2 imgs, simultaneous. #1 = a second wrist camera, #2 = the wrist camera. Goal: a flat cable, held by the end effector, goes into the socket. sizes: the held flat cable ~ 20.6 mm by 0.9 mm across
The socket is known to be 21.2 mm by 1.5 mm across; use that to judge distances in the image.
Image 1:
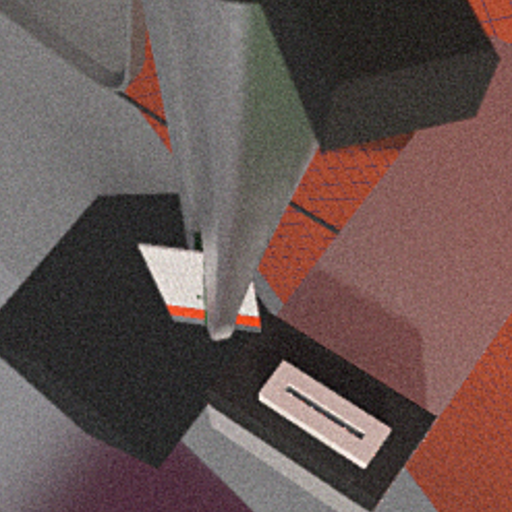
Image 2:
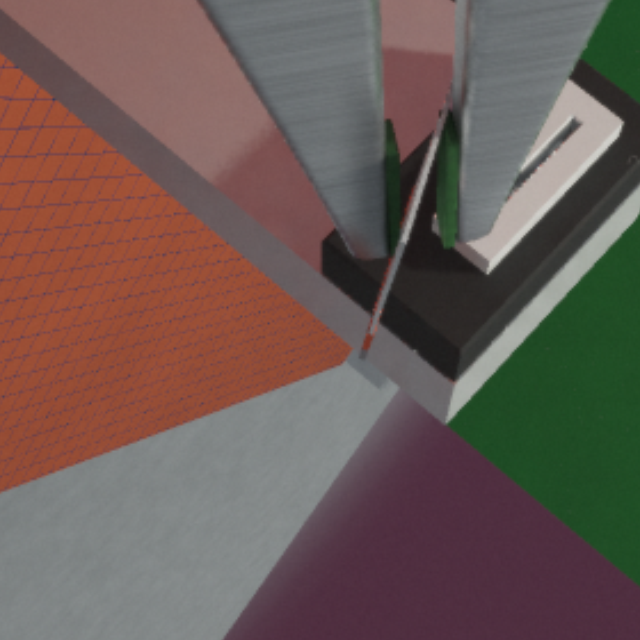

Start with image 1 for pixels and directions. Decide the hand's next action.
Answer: Swing the flat cable's rear end 3° to the right and 6° away from the viewer, pivoting on its tip. Turn it 25° clockwise, as seen from its rear end. Shift the flat cable 25.4 mm to the right and 17.6 mm toward the viewer. Then push it straight in.
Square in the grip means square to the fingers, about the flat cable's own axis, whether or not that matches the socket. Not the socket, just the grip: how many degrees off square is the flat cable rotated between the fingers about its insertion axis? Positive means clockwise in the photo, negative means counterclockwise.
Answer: 28°
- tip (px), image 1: (217, 325)
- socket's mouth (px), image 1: (324, 411)
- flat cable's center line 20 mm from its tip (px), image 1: (206, 291)
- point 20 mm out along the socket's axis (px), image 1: (331, 379)
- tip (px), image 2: (384, 288)
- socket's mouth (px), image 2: (530, 168)
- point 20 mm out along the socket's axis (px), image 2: (551, 89)
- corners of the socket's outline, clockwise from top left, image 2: (572, 116), (580, 123), (486, 221), (478, 214)
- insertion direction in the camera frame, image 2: [-0.06, 0.28, 0.96]
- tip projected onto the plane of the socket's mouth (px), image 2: (382, 312)
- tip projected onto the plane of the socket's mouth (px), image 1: (219, 339)
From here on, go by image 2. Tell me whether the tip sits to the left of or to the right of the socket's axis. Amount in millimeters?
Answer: 16.5 mm left
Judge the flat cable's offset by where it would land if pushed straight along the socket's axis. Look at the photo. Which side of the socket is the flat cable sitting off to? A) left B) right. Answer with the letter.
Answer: A
